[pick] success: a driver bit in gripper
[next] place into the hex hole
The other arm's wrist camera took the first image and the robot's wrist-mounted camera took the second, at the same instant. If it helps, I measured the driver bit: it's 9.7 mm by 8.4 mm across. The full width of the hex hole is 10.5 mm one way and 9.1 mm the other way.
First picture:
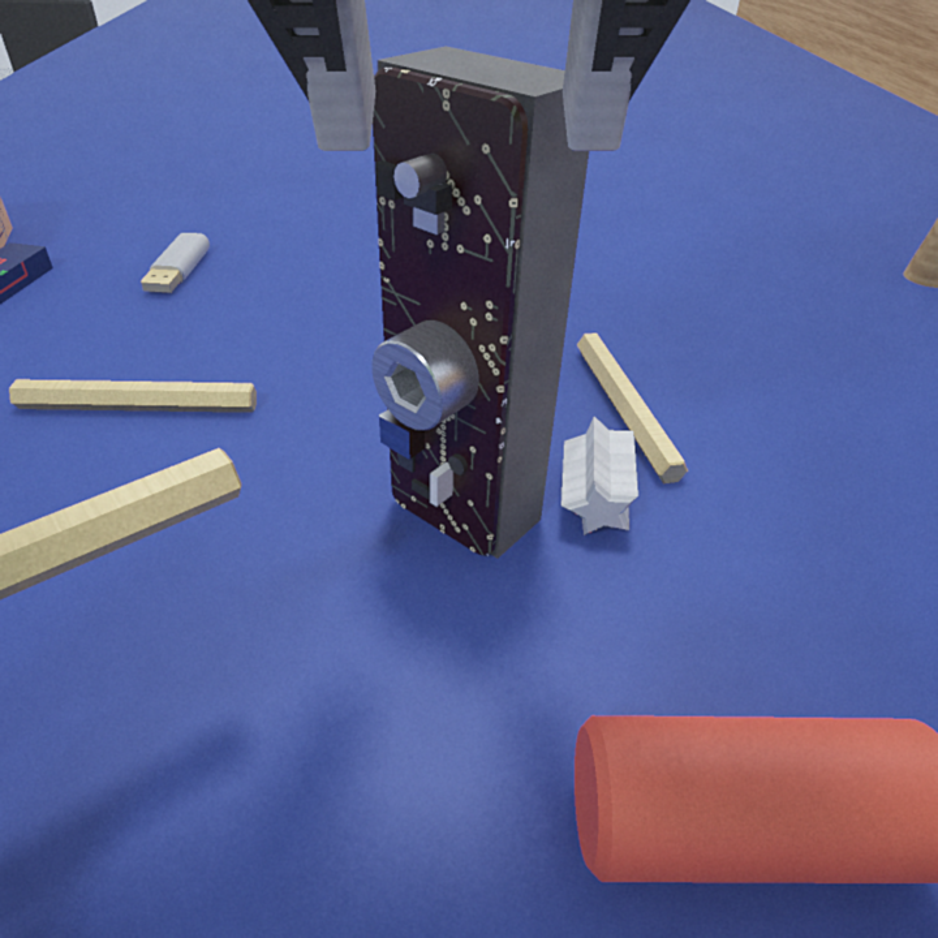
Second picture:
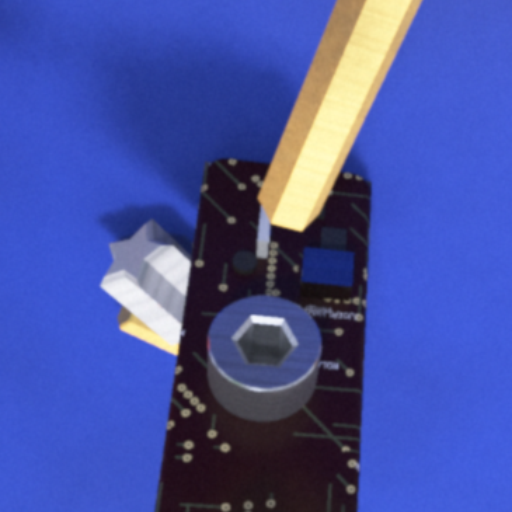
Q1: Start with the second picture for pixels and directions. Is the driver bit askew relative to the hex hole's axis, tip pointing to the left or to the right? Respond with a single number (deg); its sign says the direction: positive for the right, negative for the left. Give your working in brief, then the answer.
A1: Tip at [287, 207]
30 mm back along its center line: [346, 74]
If it were straight, that would be at [299, 65]
The difference has a component of 47.6 px to the right
At about 7.64 px/mm, that's 47.6 / 7.64 = 6.2 mm
Its back end leans asin(6.2 / 30) = 12° that way, so its tip points to the left
Answer: -12

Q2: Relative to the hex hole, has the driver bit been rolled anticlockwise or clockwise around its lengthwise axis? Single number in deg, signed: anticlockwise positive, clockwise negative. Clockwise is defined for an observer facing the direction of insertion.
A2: -1

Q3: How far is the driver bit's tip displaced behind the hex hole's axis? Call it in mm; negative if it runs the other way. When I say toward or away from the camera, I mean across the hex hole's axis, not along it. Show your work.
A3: The second picture: tip at [287, 207], hex hole at [265, 341]
The first picture: tip at [231, 471], hex hole at [404, 387]
Let g be the gap along the axis, d the offset away from the second picture's camera, and s the offset to the right in the second picture
s ≈ 2.0 mm
In the second picture it looks 20.9 mm out along the axis: 0.52 g + 0.85 d - 0.01 s = 20.9
In the first picture it looks 35.2 mm out along the axis: 0.81 g + 0.4 d + 0.43 s = 35.2
Solving: g = 43.3 mm, d = -1.9 mm
Answer: -1.9

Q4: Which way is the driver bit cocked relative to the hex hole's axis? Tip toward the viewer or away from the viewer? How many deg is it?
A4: 0°
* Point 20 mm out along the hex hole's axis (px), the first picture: [336, 428]
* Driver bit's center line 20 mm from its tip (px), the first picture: [121, 517]
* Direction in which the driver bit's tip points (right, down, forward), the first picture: [0.79, -0.39, 0.48]
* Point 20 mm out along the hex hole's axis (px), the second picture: [269, 281]
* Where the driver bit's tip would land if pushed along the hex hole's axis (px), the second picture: [275, 351]
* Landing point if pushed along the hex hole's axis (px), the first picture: [397, 376]

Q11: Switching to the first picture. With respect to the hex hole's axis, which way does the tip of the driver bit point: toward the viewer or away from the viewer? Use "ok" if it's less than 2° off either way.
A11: Toward

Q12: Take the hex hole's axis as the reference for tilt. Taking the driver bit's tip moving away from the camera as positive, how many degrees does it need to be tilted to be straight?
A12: 9°
